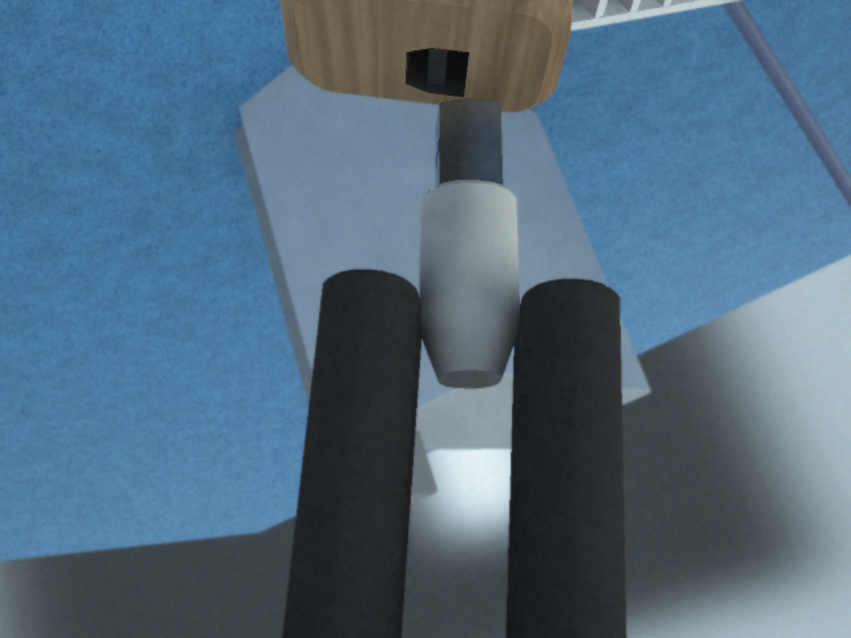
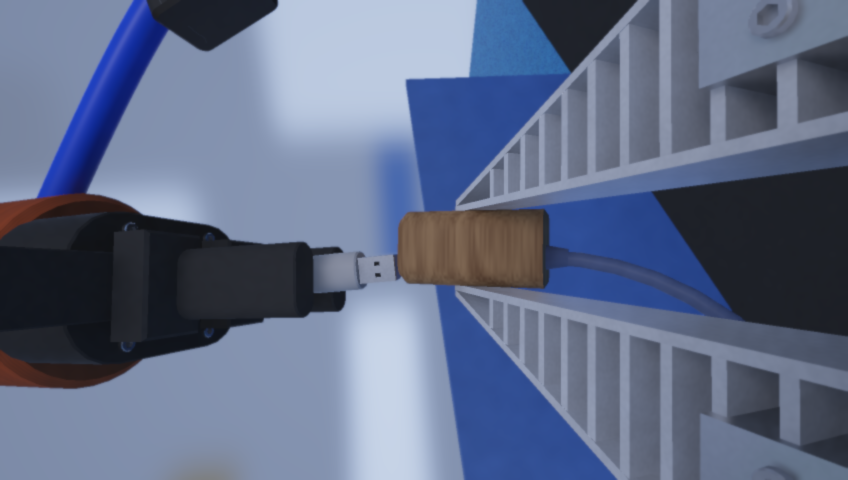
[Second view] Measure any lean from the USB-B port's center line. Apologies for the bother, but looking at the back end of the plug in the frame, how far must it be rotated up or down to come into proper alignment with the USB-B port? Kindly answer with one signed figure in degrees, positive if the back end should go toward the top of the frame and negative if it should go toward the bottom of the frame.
+6°

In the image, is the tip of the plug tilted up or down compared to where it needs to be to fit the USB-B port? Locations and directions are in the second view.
up

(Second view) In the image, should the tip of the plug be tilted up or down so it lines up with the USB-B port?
down

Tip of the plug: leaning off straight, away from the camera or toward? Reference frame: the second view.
Away

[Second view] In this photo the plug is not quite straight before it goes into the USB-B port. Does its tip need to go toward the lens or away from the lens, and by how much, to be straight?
Toward the lens, 6°

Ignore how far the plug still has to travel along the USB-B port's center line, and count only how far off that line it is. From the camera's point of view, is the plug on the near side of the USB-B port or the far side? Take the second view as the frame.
The near side.

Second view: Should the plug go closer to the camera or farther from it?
Farther

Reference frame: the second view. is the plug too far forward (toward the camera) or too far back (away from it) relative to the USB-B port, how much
too far forward, 4 mm

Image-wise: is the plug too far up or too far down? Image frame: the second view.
Too far down
